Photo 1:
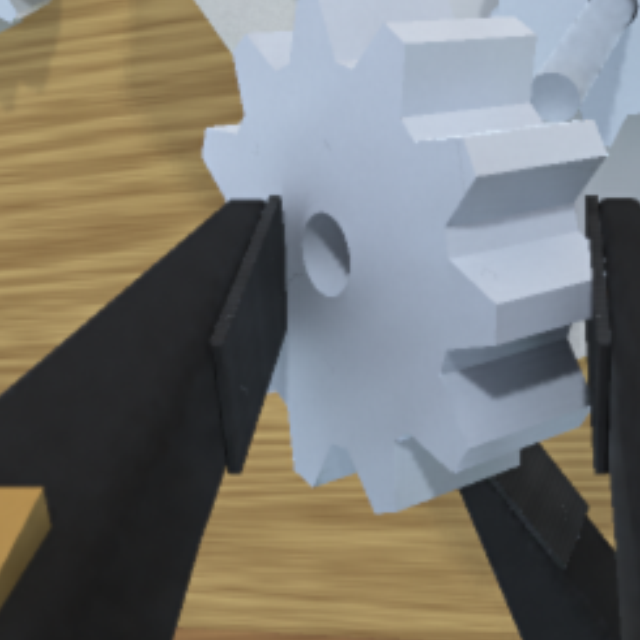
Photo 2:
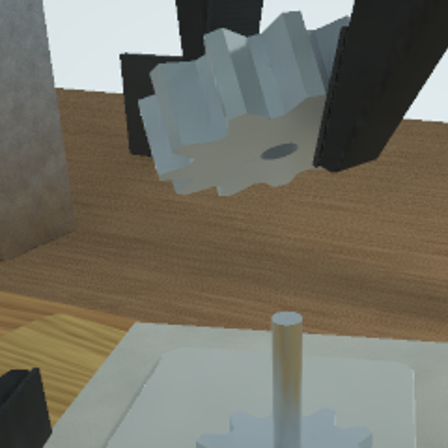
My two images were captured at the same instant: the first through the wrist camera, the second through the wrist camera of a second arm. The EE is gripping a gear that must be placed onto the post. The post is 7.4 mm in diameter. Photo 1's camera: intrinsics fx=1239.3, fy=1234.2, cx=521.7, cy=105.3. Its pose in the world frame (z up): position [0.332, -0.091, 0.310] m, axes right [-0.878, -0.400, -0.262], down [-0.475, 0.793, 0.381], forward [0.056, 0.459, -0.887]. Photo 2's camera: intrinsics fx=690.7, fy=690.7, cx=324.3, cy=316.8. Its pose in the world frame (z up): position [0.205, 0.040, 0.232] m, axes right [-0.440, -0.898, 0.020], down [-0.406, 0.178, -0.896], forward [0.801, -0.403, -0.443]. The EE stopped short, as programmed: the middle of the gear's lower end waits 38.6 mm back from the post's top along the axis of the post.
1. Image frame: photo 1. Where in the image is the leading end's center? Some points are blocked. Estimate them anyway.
(450, 229)

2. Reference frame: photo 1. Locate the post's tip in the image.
(553, 97)

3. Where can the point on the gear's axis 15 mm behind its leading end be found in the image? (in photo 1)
(334, 252)

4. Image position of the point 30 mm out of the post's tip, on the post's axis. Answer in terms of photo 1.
(490, 196)

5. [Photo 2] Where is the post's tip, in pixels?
(287, 318)

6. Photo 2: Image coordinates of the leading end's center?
(279, 151)

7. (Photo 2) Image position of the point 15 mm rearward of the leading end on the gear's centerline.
(260, 85)

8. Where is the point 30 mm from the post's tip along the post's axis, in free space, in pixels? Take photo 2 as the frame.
(286, 193)

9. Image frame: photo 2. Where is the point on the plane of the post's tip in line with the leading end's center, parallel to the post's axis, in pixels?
(281, 315)

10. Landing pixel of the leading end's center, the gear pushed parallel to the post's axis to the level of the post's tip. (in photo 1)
(540, 96)

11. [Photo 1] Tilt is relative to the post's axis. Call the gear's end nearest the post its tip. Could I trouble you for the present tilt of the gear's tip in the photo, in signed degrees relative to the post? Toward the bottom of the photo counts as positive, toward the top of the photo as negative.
+11°

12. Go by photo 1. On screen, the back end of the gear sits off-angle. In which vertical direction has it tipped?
Up

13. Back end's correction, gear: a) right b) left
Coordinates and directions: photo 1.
a
